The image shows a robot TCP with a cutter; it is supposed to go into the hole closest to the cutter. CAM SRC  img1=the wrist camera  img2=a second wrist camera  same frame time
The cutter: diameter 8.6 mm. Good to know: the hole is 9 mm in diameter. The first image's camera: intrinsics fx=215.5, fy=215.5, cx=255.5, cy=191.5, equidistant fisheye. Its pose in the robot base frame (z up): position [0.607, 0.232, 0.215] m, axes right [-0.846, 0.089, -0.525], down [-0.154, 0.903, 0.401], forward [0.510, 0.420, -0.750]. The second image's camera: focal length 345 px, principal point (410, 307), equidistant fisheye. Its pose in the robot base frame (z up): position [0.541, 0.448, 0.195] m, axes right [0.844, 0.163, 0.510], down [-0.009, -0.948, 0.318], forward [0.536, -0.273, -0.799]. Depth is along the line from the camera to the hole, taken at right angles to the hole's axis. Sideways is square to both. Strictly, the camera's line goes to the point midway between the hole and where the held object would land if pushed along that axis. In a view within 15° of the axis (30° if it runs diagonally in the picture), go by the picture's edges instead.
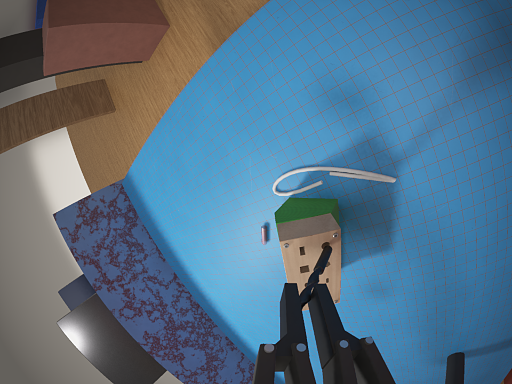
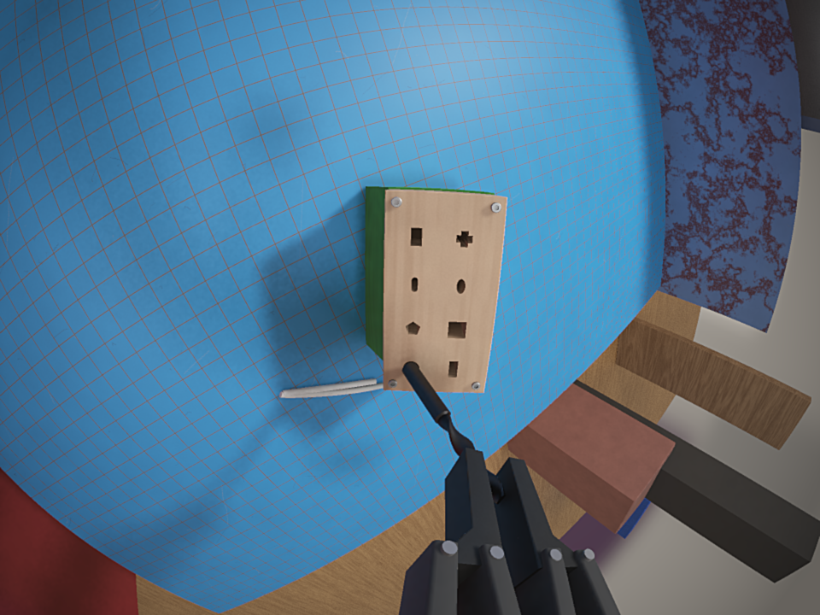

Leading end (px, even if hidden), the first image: (328, 249)
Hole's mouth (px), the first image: (325, 245)
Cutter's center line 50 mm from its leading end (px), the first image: (314, 278)
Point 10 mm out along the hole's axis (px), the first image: (328, 252)
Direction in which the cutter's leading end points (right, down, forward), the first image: [0.49, -0.22, 0.85]
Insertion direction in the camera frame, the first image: [0.02, -0.35, 0.94]
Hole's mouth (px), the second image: (411, 368)
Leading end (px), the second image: (408, 367)
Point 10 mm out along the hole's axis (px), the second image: (410, 377)
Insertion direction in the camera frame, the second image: [0.02, -0.35, 0.94]
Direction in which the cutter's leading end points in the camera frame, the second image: [-0.42, -0.50, 0.76]
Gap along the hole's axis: 3 mm
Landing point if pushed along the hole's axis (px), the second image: (408, 364)
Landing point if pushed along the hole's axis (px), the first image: (327, 247)
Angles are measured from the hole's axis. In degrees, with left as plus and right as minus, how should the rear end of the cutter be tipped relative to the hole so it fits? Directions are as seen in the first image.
-22°
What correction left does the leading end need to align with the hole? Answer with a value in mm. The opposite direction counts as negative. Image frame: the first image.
+1
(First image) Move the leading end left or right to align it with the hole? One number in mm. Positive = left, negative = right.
+1
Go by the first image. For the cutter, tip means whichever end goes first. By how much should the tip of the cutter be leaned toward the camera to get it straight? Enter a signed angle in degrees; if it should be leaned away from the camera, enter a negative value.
19°
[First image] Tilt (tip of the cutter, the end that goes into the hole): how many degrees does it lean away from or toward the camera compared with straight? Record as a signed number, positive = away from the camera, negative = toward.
19°
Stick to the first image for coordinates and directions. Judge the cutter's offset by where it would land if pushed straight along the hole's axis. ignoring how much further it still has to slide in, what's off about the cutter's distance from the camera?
it's too far
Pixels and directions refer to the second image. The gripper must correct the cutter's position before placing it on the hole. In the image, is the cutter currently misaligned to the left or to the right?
To the left
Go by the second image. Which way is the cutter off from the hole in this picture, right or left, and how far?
Left, 1 mm
